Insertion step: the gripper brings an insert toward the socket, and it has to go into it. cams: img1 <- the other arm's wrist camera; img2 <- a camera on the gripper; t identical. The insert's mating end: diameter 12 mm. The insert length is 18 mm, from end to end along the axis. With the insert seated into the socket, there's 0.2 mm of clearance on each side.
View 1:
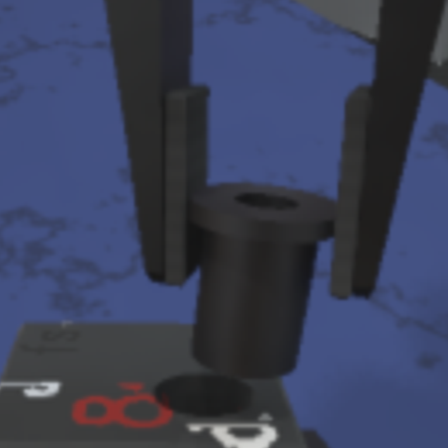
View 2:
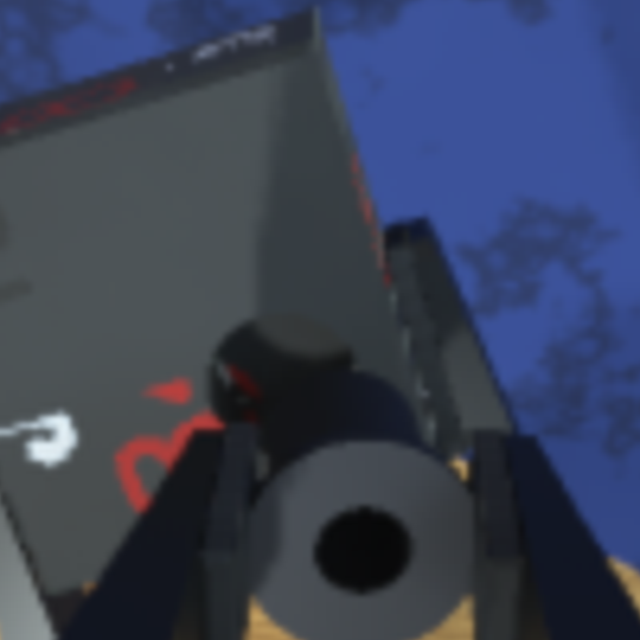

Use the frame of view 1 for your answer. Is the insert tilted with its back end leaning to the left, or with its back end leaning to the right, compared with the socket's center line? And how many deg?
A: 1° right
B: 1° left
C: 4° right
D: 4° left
C
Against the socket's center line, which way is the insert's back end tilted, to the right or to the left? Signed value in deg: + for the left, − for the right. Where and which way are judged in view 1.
-4
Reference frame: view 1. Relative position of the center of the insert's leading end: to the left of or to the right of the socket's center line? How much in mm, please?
right, 4 mm
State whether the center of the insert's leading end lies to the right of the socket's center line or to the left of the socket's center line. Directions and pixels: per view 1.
right
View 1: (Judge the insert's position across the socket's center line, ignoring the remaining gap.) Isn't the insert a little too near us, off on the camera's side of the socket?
Yes
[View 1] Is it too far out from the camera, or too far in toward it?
Too far in toward the camera, 3 mm.
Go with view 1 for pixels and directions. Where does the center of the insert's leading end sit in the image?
(243, 356)
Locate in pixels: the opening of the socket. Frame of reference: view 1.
(204, 393)
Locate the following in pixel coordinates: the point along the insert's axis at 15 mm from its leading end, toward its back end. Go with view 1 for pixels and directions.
(263, 225)
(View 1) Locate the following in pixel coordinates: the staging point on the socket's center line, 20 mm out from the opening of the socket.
(211, 228)
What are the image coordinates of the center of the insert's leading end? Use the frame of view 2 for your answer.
(342, 441)
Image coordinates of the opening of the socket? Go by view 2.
(283, 385)
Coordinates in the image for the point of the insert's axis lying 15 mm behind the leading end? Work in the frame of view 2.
(360, 532)
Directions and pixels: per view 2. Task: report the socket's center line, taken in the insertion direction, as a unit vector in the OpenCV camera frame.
[0.00, -0.40, 0.91]
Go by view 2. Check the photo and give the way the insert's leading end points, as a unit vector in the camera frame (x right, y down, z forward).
[-0.08, -0.41, 0.91]
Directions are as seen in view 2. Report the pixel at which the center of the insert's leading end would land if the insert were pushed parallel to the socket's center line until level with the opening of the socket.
(342, 409)
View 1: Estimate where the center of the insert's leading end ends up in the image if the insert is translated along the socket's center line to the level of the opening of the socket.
(240, 406)
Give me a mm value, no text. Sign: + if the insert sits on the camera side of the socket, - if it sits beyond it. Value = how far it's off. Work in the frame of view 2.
-2
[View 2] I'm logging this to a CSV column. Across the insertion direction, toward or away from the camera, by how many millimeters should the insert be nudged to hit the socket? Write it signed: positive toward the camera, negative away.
2
